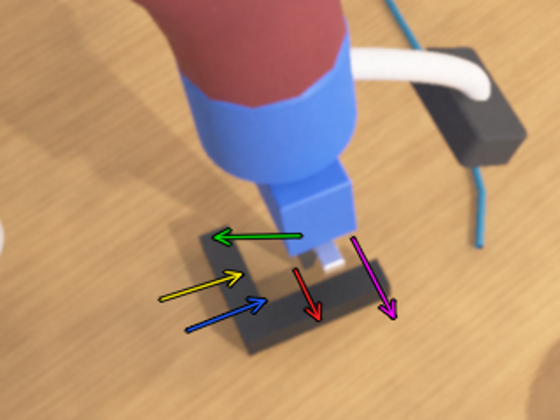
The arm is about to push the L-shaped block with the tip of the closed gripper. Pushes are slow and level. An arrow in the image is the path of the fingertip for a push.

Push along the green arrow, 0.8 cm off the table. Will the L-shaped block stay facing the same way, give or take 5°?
No.
